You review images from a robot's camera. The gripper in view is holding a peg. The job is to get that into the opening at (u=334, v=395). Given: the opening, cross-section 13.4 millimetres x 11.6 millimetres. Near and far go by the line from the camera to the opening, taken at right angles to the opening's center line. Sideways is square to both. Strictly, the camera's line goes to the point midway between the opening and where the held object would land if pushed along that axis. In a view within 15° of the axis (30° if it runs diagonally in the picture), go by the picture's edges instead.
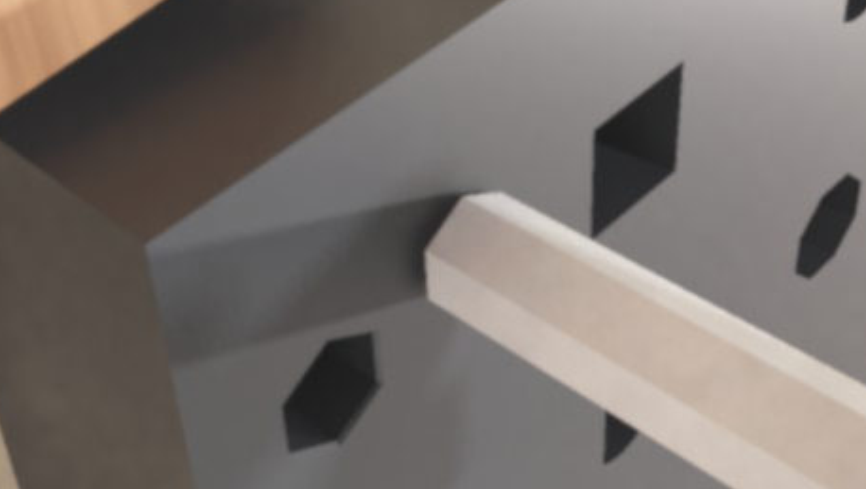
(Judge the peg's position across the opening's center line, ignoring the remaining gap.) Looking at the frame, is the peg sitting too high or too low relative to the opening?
Too high

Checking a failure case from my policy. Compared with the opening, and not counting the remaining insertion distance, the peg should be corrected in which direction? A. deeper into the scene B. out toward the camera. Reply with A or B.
B

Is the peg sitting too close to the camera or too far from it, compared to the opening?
Too far
